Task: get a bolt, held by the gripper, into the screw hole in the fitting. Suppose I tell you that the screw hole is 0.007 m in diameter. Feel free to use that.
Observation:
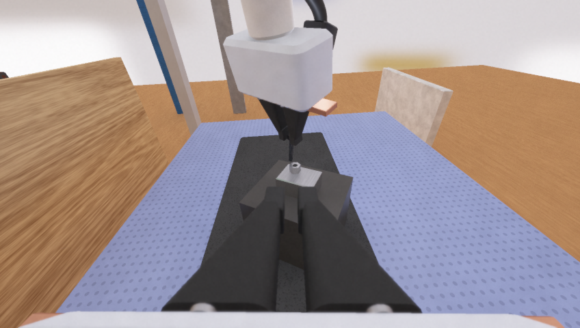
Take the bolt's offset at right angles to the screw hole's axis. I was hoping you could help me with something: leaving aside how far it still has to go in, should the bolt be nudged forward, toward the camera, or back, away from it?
forward

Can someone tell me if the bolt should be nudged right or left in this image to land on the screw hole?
It should be nudged right.

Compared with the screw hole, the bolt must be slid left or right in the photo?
Right

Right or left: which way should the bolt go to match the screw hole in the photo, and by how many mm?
Right, 6 mm
